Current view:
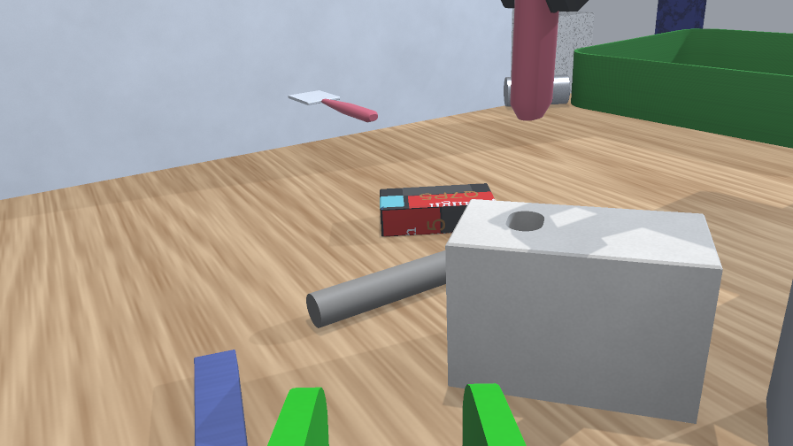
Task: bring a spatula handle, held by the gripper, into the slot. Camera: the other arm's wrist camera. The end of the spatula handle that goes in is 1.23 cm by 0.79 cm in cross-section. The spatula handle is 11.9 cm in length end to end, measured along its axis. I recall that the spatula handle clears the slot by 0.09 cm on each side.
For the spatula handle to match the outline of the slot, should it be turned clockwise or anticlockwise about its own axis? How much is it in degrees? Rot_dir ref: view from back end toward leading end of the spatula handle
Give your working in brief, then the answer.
Across its leading end, its midline runs from (523, 115) to (537, 119)
Matched to the slot, that would run from (521, 116) to (539, 117)
So it's rolled about 35° clockwise
=> 35° anticlockwise
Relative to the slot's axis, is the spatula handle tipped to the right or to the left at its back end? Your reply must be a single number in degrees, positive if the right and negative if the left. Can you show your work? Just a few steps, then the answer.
Leading end at (530, 117)
20 mm back along its center line: (535, 39)
If it were straight, that would be at (533, 38)
The difference has a component of 2.0 px to the right
At about 4.09 px/mm, that's 2.0 / 4.09 = 0.5 mm
Its back end leans asin(0.5 / 20) = 1° that way, so its leading end points to the left
=> +1
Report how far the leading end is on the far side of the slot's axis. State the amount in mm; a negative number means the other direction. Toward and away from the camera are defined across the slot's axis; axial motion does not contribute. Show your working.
Leading end at (530, 117), slot at (525, 220)
Gap along the axis ≈ 26.9 mm
Pushed straight in, it lands at (526, 212)
Its miss has a component of 8.7 px further from the camera
Scale that way ≈ 1.39 px/mm
Offset = 8.7 / 1.39 = 6.3 mm
=> +6.3
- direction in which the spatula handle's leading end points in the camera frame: [0.03, 0.90, 0.42]
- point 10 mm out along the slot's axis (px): (526, 185)
